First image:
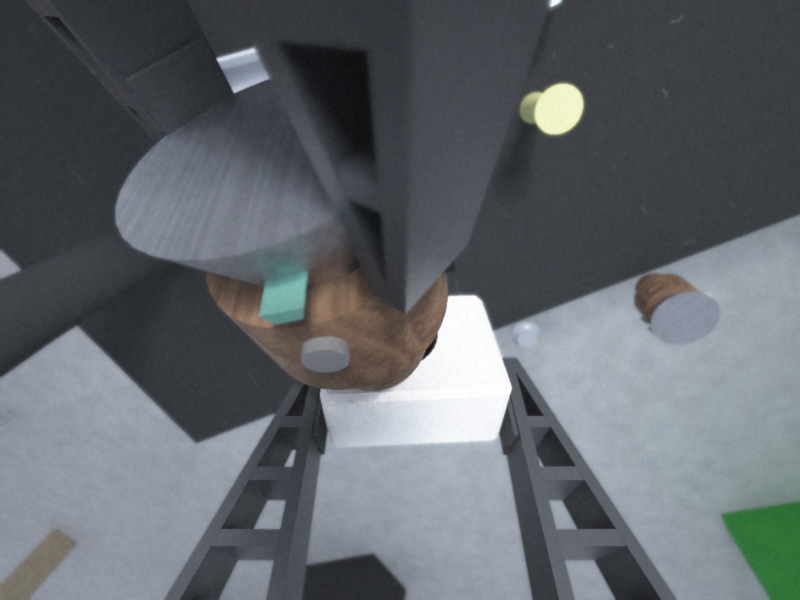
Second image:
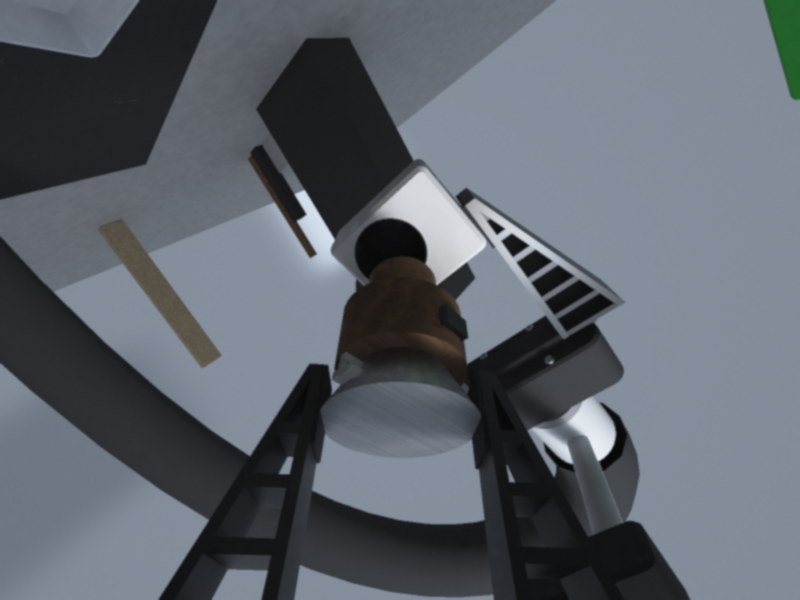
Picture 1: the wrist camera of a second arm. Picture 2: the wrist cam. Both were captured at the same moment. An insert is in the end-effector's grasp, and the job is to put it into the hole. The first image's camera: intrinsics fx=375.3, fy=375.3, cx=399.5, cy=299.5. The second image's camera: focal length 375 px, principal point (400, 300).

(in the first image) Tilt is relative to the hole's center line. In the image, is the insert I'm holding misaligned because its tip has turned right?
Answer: Yes
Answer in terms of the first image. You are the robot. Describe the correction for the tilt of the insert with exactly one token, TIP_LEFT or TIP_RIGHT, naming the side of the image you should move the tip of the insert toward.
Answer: TIP_LEFT
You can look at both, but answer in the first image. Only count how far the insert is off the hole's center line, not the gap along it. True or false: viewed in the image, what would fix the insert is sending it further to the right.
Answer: True
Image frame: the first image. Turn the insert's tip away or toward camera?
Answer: toward
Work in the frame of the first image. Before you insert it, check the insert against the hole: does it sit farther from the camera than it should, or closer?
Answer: Closer
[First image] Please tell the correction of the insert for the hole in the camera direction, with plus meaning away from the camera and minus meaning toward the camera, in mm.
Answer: +11.4 mm
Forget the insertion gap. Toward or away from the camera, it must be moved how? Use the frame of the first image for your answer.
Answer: Away from the camera
